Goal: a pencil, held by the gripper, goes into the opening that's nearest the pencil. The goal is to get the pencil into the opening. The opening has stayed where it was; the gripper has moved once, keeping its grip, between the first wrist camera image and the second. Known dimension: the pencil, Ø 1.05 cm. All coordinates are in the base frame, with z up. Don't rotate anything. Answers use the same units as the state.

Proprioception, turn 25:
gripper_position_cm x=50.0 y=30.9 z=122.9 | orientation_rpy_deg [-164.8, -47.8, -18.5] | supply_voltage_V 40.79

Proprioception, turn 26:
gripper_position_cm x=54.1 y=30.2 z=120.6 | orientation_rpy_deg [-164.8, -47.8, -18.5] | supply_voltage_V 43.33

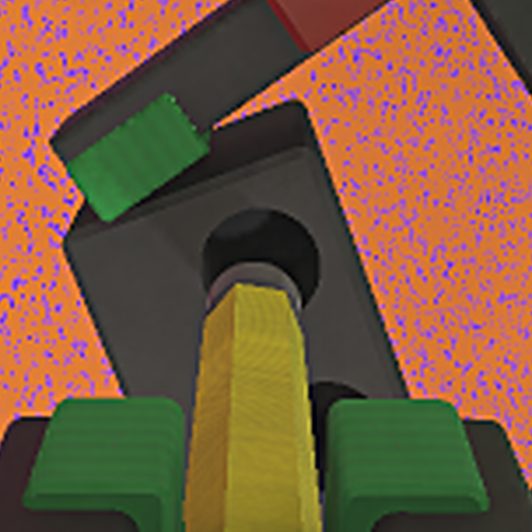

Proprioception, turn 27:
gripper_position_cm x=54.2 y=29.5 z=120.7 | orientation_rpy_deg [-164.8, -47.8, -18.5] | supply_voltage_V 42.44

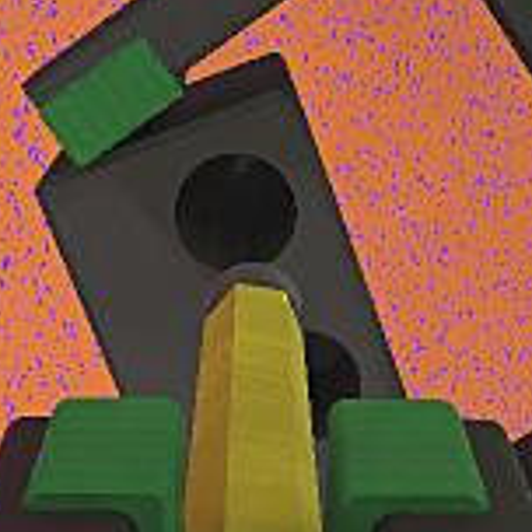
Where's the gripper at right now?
x=54.2 y=29.5 z=120.7
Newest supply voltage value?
42.44 V
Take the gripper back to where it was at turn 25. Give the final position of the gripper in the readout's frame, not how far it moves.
x=50.0 y=30.9 z=122.9
